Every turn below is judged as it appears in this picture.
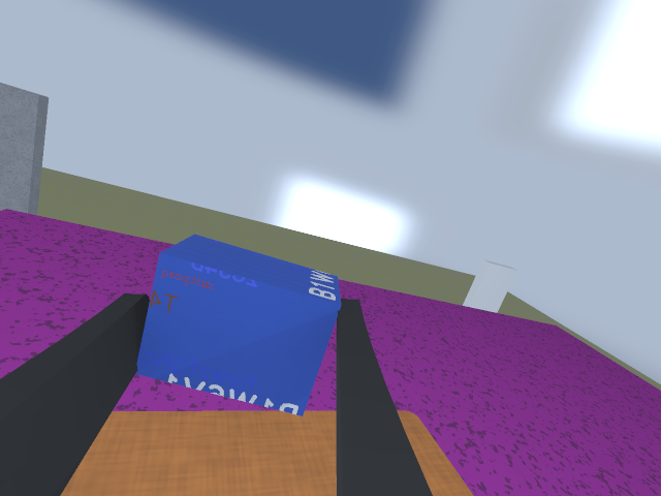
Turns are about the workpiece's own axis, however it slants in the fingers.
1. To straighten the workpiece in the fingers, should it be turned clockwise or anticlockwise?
Anticlockwise
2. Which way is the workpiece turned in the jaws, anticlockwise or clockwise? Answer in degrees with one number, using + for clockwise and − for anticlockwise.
+16.3
